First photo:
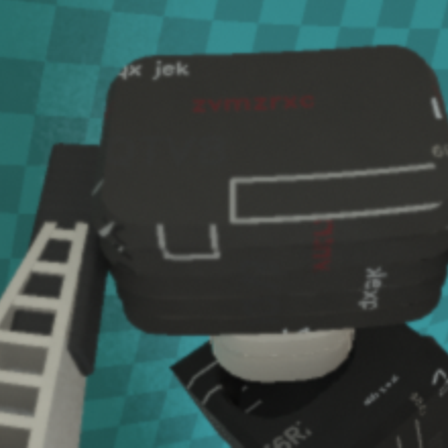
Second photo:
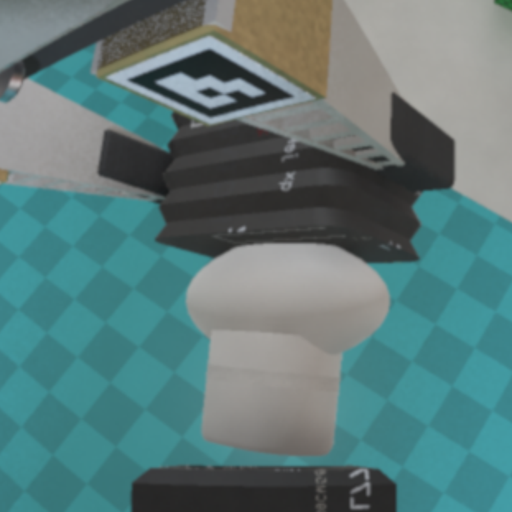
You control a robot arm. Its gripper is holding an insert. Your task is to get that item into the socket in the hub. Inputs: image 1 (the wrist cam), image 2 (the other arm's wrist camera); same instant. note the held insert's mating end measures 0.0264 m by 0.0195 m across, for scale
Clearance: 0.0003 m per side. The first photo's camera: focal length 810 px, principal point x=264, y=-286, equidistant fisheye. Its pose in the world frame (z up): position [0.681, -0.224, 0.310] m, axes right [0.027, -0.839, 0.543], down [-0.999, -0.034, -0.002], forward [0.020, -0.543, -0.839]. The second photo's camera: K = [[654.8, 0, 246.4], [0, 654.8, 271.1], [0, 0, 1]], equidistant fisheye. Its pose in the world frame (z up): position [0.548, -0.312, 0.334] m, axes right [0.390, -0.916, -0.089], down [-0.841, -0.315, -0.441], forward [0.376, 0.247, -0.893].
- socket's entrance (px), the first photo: x=285, y=359
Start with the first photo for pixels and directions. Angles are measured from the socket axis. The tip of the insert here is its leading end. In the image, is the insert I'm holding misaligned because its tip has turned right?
No
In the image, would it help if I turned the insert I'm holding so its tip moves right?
Yes
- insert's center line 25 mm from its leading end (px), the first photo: x=280, y=281
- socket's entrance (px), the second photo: x=255, y=467
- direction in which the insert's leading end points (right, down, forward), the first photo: [0.03, 0.93, 0.37]
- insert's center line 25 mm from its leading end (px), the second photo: x=278, y=315
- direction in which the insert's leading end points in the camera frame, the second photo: [-0.10, 0.98, -0.14]
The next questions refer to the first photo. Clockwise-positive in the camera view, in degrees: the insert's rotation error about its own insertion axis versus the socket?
37°
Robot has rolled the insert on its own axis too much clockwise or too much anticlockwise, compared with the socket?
clockwise
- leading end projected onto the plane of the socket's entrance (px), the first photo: x=285, y=347
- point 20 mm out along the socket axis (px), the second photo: x=255, y=361
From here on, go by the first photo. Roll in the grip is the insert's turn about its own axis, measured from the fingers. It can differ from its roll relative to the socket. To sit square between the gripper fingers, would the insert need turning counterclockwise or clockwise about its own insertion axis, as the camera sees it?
Clockwise
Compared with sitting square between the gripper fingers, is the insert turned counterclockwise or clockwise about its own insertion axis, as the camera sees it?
Counterclockwise
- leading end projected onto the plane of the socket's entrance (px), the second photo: x=264, y=467
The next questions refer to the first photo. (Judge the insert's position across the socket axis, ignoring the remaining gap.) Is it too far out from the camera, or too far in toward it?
Too far out from the camera, 2.6 mm.
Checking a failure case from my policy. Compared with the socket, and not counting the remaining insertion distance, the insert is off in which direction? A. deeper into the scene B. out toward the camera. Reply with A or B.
A
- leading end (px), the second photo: x=265, y=445
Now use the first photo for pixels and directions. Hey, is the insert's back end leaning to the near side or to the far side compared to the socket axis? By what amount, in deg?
5° to the near side
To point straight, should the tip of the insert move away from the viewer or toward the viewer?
toward
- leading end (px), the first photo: x=281, y=338
